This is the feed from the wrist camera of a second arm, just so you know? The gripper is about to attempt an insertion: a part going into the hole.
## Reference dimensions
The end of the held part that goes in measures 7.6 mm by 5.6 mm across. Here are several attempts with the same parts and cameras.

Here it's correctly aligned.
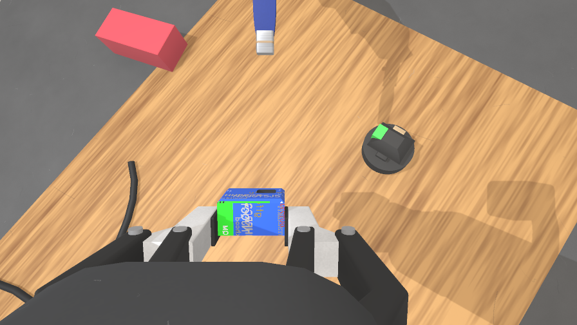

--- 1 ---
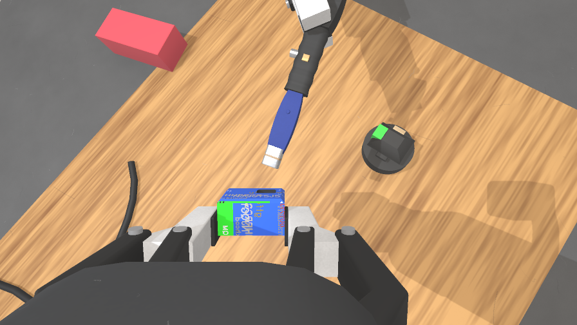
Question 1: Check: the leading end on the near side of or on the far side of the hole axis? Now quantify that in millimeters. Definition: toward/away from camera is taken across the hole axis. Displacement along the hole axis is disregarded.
Near side, 0.1 mm

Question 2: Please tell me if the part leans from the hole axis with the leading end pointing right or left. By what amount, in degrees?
Left, 20°

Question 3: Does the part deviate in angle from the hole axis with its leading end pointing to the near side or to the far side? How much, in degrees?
Near side, 6°
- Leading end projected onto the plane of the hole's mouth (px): [270, 191]

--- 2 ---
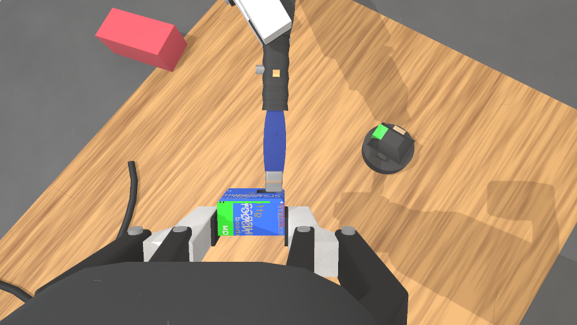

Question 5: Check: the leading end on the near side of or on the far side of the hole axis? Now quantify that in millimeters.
Near side, 3.4 mm

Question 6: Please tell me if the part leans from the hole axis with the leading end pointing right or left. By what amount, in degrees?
Left, 1°

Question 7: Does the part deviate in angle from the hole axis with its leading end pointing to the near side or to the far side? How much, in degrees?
Far side, 1°
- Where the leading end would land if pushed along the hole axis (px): [273, 193]

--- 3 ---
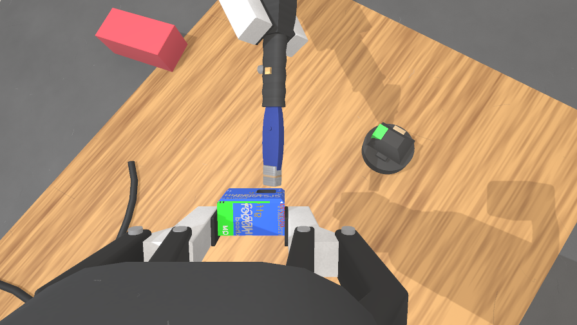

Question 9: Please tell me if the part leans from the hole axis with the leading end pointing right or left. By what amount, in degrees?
Left, 1°

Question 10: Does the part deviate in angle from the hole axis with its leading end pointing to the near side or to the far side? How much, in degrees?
Near side, 2°
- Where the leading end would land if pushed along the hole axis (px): [272, 191]
